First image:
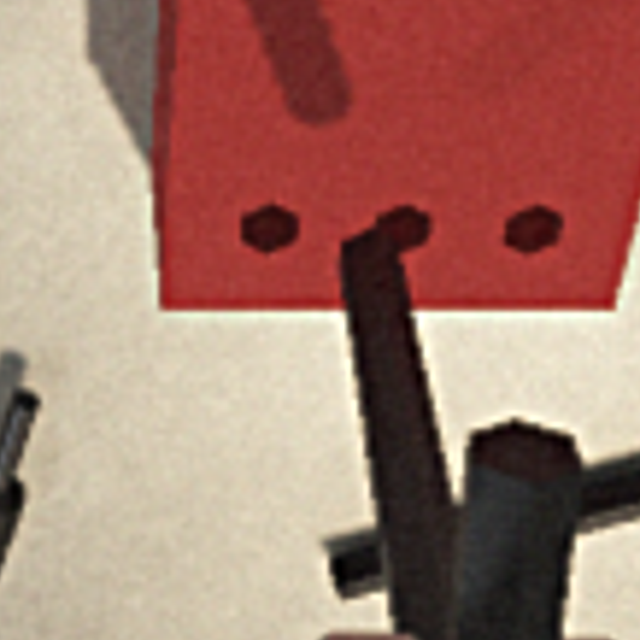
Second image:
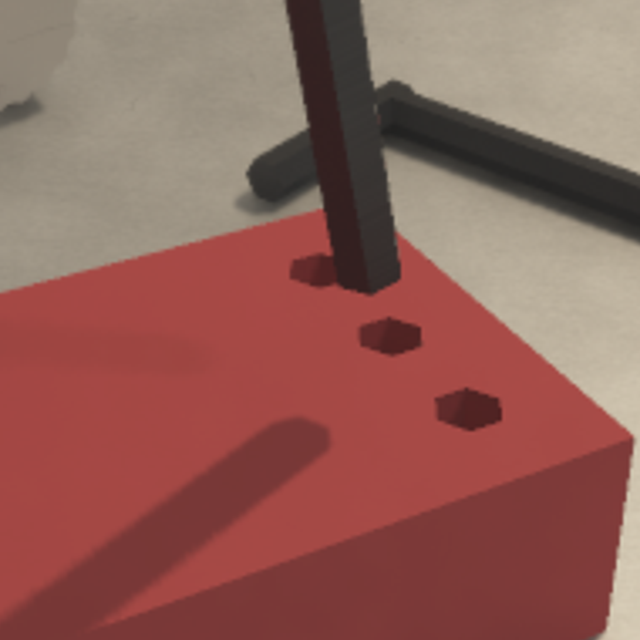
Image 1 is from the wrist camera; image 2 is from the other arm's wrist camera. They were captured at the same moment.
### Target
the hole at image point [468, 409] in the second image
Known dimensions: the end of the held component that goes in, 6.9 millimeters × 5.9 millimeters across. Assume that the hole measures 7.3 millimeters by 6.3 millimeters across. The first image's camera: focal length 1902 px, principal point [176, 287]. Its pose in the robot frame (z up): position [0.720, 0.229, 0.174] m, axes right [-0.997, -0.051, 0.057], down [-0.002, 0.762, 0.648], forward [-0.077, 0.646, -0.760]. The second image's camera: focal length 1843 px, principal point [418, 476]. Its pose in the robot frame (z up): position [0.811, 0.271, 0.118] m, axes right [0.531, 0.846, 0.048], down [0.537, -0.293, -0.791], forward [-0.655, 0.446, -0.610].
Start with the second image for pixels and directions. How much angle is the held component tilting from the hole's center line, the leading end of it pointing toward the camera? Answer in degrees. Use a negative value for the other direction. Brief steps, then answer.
If it were straight, the held component would be seen about 59° from end-on
It's seen about 48° from end-on
Its tail end leans 59 - 48 = 11° toward the camera, so its leading end points away from the camera
So: -11

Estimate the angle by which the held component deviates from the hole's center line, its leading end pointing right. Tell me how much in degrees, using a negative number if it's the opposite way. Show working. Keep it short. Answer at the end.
Leading end at [369, 274]
20 mm back along its center line: [340, 101]
If it were straight, that would be at [376, 77]
The difference has a component of 33.9 px left
At about 11.58 px/mm, that's 33.9 / 11.58 = 2.9 mm
Its tail end leans asin(2.9 / 20) = 8° that way, so its leading end points right
So: 8

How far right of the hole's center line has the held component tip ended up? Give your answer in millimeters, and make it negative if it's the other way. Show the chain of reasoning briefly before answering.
Leading end at [369, 274], hole at [468, 409]
Gap along the axis ≈ 12.6 mm
Pushed straight in, it lands at [365, 385]
Its miss has a component of 104.3 px left
Scale that way ≈ 10.29 px/mm
Offset = 104.3 / 10.29 = 10.1 mm
So: -10.1

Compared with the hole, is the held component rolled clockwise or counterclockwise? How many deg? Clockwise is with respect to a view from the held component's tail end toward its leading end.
2° counterclockwise

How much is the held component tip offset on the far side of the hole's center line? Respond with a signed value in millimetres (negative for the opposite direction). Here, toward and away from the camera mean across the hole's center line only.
3.1

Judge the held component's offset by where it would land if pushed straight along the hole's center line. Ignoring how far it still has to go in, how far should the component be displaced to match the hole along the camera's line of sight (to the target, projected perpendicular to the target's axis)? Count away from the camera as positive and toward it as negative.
-3.1 mm

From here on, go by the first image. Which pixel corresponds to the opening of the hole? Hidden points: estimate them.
[269, 229]

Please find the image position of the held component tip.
[368, 255]

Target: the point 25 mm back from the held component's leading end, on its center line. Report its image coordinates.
[390, 379]

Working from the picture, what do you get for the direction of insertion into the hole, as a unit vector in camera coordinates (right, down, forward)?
[-0.06, -0.65, 0.76]

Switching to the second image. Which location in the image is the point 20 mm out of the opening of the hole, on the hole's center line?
[482, 228]

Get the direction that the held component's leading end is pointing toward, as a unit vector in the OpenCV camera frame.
[0.11, 0.66, 0.74]

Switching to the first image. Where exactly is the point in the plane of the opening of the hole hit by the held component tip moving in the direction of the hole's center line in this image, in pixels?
[352, 180]

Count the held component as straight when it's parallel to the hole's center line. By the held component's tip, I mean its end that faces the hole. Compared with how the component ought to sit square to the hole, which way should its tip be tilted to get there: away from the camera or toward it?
Toward it
